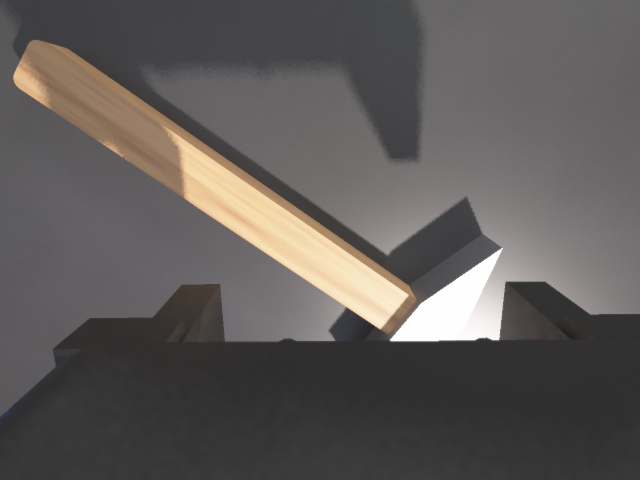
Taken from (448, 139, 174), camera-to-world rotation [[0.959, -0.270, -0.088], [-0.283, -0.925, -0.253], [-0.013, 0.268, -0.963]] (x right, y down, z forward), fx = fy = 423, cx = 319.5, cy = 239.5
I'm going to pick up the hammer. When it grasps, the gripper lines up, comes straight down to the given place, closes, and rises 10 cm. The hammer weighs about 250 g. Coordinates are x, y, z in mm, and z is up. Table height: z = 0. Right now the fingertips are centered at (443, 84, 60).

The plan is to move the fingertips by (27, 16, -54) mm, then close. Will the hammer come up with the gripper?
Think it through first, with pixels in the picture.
Open fingertips: (303, 202) and (507, 199)
Their height above the table: 5 mm
Way in: a finger hits the hammer at (301, 229).
Answer: No.

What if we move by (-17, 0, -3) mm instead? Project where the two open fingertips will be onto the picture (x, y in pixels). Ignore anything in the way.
(173, 323) and (442, 321)

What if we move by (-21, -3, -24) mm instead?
(185, 307) and (415, 305)

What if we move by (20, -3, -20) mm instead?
(294, 279) and (538, 276)
